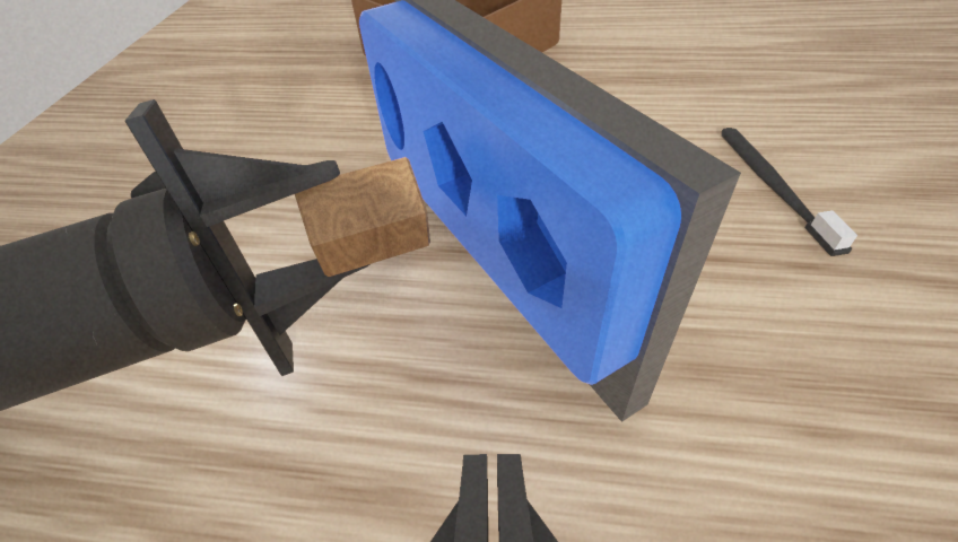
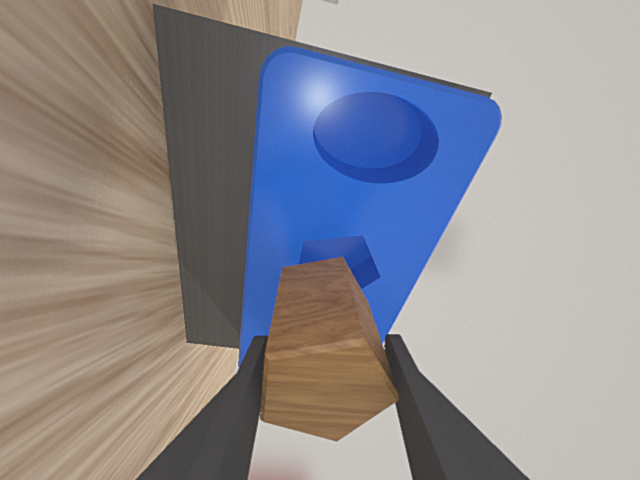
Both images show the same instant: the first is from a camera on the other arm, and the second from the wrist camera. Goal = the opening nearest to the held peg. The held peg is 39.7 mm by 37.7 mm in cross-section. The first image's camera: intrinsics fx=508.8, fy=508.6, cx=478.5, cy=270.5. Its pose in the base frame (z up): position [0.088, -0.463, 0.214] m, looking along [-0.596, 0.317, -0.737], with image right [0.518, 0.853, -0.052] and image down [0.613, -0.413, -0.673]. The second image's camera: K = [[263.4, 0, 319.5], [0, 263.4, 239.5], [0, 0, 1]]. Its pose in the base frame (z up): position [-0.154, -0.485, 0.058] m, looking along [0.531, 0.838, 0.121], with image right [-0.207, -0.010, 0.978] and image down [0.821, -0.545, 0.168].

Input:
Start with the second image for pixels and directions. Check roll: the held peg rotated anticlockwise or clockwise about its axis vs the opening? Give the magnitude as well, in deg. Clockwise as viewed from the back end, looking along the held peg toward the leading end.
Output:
anticlockwise, 4°
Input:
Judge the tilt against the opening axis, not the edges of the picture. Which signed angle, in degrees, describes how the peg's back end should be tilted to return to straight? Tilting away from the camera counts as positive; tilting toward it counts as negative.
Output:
+10°
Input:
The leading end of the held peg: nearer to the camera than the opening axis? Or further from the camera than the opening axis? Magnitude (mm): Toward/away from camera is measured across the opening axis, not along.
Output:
nearer, 0.5 mm
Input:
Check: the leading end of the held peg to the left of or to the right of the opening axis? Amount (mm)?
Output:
left, 8.0 mm
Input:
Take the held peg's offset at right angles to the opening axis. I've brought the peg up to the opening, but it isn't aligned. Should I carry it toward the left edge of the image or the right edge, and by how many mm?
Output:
The right edge, 8.0 mm
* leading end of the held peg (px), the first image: (417, 198)
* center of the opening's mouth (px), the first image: (447, 167)
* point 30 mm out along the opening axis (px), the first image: (383, 193)
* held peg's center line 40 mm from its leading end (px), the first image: (324, 225)
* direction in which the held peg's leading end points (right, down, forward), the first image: [0.93, -0.31, 0.20]
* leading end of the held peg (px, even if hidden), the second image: (319, 295)
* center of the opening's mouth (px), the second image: (336, 270)
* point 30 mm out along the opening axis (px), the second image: (340, 320)
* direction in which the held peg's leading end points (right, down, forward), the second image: [-0.04, -0.39, 0.92]
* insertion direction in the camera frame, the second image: [-0.01, -0.55, 0.84]
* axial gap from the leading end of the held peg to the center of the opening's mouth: 16.7 mm
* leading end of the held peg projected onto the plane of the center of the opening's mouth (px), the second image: (319, 270)
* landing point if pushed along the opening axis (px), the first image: (451, 184)
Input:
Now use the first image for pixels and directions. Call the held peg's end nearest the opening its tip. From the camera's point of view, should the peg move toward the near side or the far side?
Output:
Toward the near side.
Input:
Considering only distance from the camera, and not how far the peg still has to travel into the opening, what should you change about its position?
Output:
Move it closer to the camera
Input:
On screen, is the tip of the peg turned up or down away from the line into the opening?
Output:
down
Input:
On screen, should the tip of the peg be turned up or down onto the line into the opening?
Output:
up
